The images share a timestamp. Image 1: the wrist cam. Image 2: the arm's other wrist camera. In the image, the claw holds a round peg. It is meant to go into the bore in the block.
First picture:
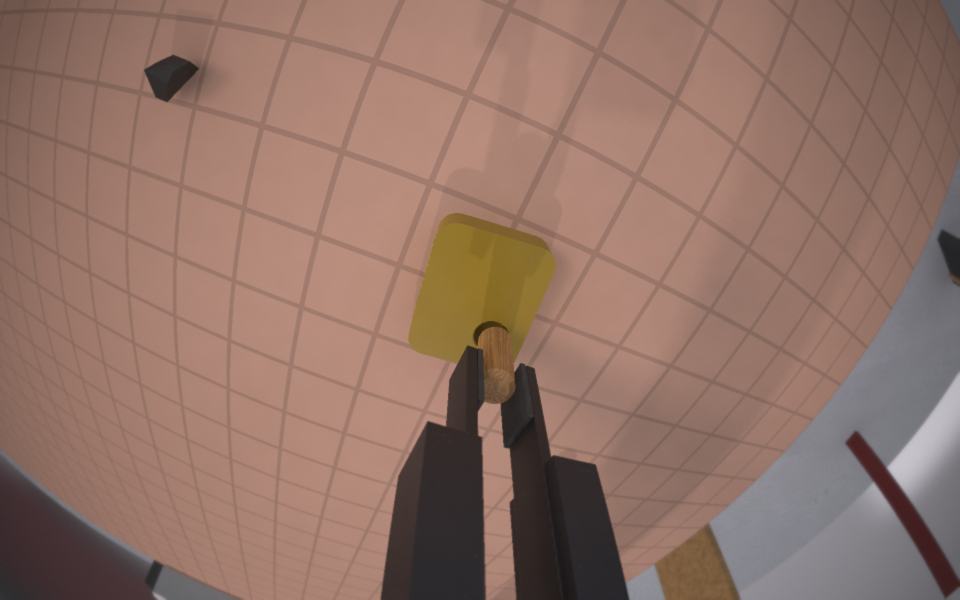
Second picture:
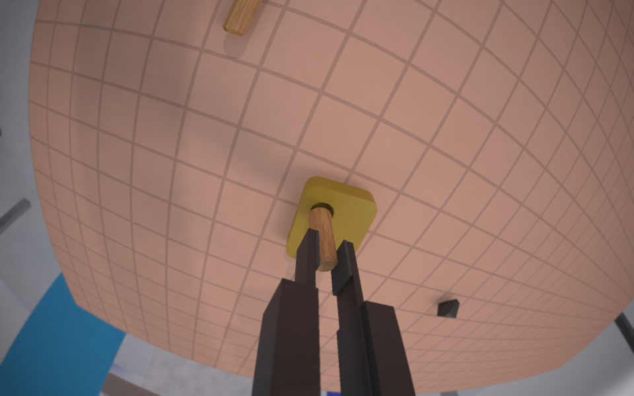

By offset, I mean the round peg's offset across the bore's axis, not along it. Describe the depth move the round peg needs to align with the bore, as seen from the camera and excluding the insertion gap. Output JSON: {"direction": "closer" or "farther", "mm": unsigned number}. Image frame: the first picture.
{"direction": "closer", "mm": 0.8}
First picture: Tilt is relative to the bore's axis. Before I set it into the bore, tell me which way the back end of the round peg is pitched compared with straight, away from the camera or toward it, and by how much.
Toward the camera by 10°
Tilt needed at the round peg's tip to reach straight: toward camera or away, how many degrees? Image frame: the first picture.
Toward, 10°
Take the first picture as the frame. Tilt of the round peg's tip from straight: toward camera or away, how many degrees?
Away, 10°
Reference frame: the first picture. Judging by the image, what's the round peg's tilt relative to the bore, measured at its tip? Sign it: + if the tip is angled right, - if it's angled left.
3°
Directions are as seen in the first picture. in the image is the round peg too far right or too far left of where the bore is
too far right
